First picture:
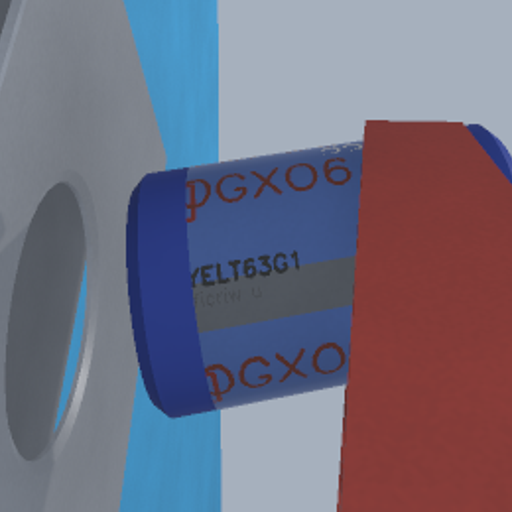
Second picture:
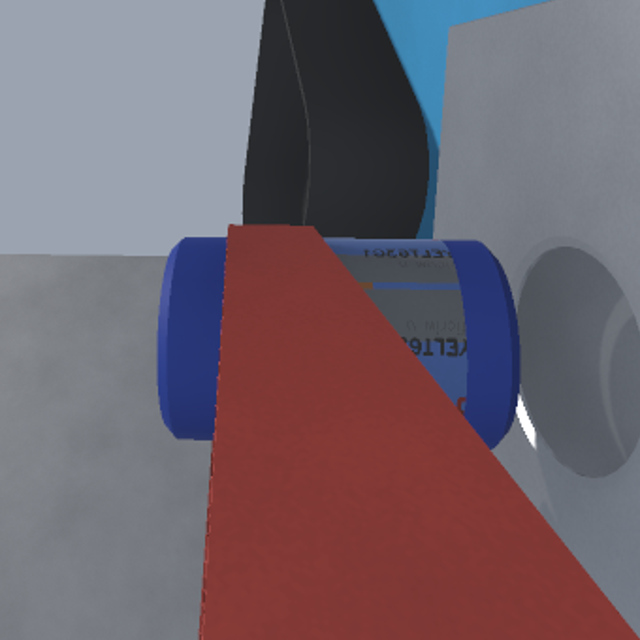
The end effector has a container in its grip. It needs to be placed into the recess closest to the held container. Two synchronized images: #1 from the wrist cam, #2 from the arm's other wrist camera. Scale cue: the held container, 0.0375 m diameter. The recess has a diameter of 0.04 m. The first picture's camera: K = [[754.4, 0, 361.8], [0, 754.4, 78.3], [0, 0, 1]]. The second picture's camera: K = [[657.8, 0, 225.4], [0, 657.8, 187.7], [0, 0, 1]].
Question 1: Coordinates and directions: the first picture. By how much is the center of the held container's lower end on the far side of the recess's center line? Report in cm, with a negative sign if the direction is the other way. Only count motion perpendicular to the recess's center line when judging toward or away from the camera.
0.25
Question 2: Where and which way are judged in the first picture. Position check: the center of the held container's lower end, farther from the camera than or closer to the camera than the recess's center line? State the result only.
farther
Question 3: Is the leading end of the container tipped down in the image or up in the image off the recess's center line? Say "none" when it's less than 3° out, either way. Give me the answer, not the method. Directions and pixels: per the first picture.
down
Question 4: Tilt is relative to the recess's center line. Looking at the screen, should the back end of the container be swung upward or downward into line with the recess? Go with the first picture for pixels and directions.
downward
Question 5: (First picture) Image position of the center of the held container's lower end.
[149, 293]
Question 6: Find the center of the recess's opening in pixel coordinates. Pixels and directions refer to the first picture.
[61, 314]
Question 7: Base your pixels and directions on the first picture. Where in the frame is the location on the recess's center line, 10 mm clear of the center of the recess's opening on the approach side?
[128, 313]
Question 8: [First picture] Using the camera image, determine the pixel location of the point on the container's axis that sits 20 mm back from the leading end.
[275, 271]
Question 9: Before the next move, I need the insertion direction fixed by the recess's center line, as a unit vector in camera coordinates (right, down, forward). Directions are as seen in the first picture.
[-1.00, -0.02, -0.08]
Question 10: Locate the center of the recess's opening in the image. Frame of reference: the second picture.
[563, 357]
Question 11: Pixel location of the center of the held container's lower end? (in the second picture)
[488, 341]
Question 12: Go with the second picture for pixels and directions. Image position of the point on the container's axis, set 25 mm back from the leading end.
[350, 338]
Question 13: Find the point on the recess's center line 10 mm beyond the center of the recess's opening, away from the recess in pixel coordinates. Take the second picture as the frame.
[510, 357]
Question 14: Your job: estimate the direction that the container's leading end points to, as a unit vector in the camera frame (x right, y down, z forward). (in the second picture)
[1.00, 0.00, -0.09]
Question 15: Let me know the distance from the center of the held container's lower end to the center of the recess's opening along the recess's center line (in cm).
1.24
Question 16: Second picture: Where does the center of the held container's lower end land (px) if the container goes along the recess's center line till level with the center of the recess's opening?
[552, 342]
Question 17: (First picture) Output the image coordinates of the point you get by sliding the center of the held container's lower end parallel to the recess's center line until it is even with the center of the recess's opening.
[68, 293]
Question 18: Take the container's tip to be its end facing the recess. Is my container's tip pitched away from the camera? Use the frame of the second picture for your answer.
No.
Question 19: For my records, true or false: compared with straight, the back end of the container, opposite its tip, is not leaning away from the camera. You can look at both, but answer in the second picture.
False
